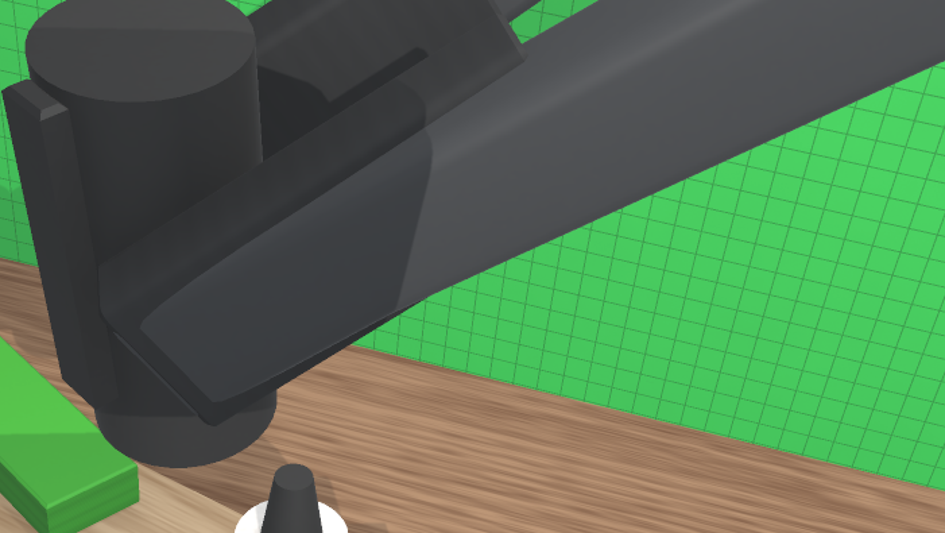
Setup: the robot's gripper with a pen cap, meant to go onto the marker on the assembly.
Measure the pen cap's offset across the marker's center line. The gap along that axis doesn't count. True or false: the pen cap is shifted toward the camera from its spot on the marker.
True
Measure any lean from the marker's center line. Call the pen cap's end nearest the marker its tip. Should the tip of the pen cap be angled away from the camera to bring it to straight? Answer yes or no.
no
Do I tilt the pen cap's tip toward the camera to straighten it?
Yes.
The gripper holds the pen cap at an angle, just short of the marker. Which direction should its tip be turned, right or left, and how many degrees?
Left, 4 degrees
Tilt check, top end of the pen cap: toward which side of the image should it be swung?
Right
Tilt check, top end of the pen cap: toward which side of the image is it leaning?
Left
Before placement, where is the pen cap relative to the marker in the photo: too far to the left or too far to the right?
It's too far to the left.
